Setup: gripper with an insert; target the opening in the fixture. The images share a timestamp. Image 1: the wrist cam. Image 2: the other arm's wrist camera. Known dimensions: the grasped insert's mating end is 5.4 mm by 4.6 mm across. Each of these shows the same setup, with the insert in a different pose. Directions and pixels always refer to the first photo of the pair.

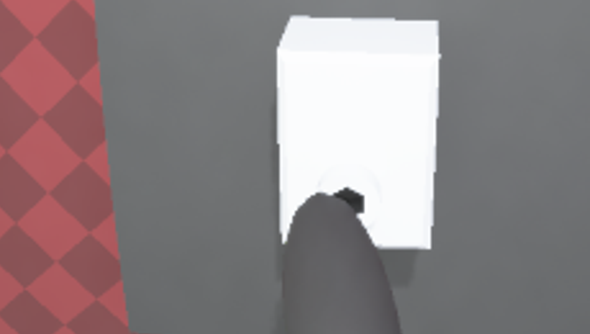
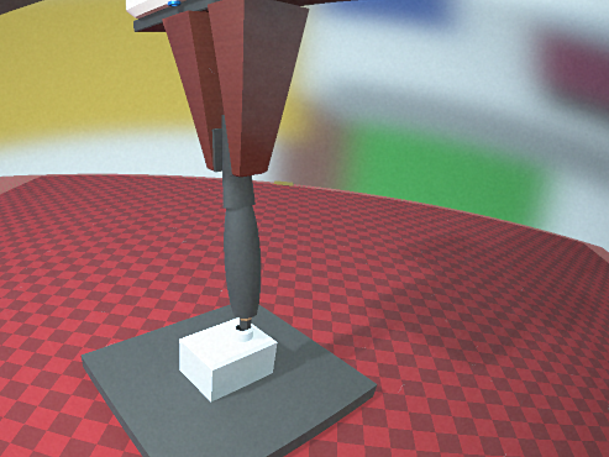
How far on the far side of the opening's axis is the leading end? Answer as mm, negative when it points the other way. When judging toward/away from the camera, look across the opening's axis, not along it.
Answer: -0.6
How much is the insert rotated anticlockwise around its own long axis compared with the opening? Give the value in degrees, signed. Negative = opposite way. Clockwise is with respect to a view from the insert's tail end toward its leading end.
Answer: 4
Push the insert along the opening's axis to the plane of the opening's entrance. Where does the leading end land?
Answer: [322, 195]

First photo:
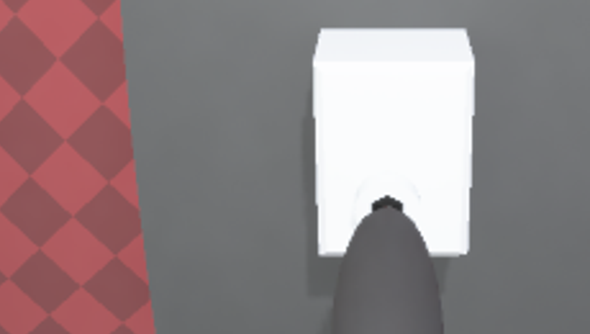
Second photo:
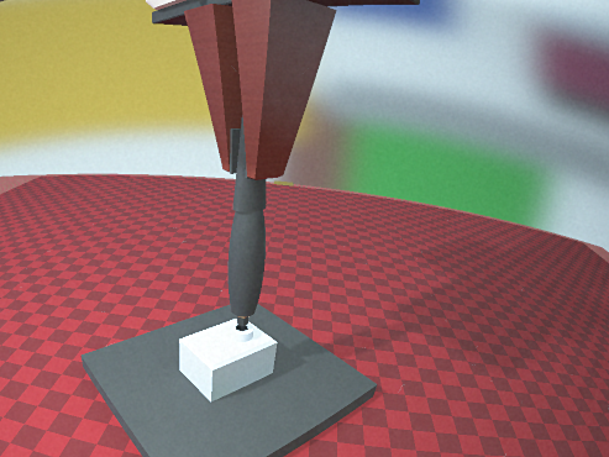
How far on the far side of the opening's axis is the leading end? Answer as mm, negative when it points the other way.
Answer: 0.1
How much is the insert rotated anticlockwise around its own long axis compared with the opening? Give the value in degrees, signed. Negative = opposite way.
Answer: 0
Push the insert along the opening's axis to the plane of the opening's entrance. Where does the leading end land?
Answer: [386, 211]

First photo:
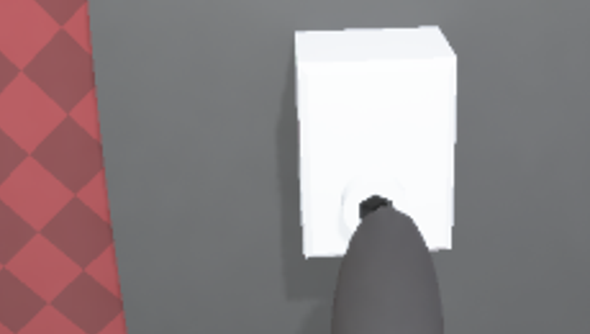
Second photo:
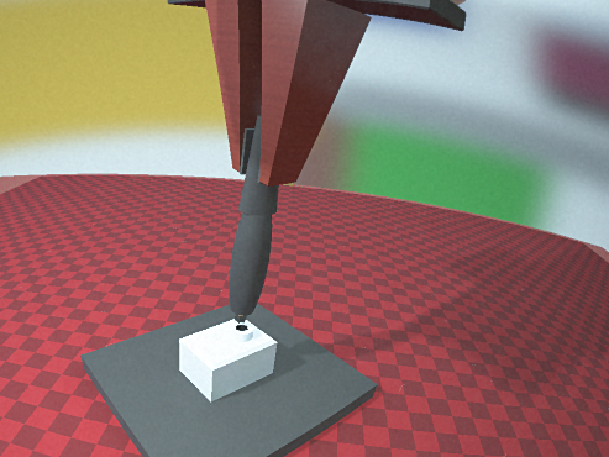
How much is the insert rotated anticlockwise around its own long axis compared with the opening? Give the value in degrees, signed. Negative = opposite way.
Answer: -23
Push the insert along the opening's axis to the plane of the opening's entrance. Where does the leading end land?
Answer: [384, 209]

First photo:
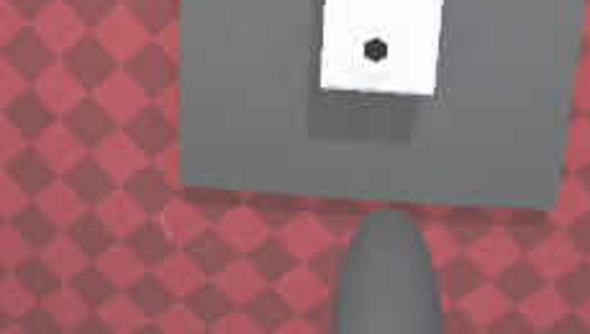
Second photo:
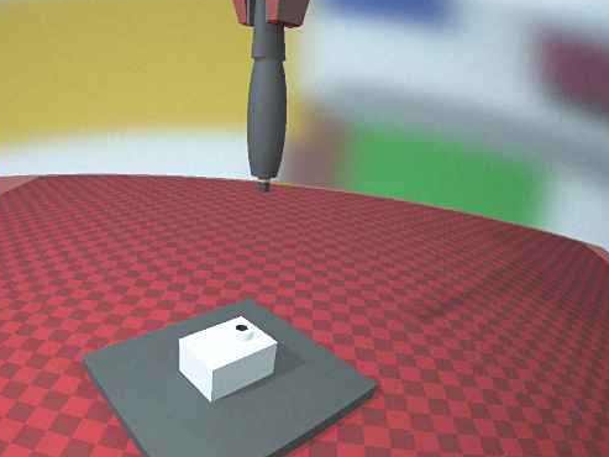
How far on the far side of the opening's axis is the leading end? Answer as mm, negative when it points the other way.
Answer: 9.4
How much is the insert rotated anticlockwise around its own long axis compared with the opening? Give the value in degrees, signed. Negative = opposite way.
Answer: 0
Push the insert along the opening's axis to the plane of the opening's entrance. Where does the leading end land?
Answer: [385, 90]
